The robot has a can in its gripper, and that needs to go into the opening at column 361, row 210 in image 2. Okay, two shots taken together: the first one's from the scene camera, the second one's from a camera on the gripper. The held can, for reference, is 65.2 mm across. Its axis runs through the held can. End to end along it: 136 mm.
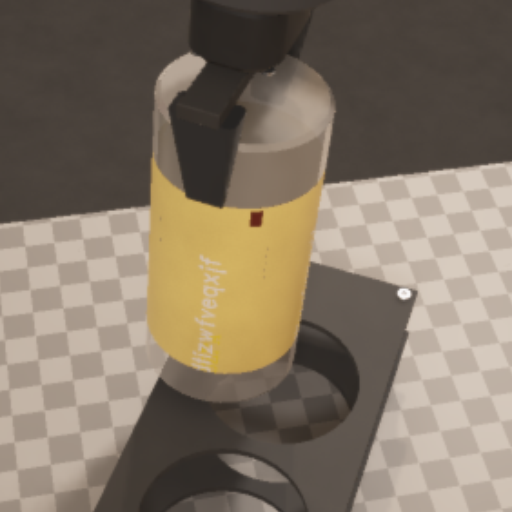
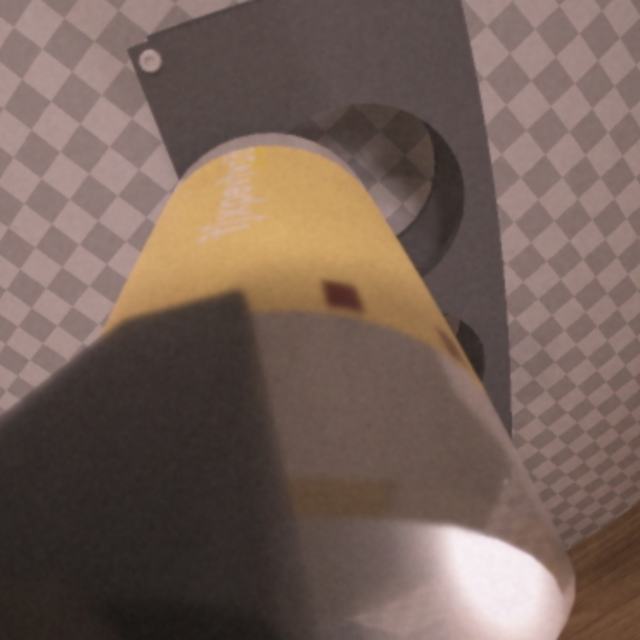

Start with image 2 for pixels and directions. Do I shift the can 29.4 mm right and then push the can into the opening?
Not yet. Tilt the can's rear end 6° away from the camera, pivoting on its leading end. Then make that move, and slide it straight in.
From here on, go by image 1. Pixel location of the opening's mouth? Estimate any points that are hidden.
[281, 377]
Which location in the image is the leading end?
[220, 348]
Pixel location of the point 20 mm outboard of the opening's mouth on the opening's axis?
[283, 350]
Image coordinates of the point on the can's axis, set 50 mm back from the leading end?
[228, 265]
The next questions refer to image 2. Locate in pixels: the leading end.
[270, 237]
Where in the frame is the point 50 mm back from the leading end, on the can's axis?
[272, 315]
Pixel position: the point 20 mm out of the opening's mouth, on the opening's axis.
[372, 239]
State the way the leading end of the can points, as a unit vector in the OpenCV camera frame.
[0.01, -0.40, 0.92]
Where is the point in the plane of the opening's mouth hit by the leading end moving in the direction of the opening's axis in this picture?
[269, 230]
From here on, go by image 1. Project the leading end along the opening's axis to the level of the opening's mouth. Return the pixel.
[219, 355]
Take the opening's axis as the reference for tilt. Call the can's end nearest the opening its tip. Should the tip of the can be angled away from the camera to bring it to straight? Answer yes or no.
yes
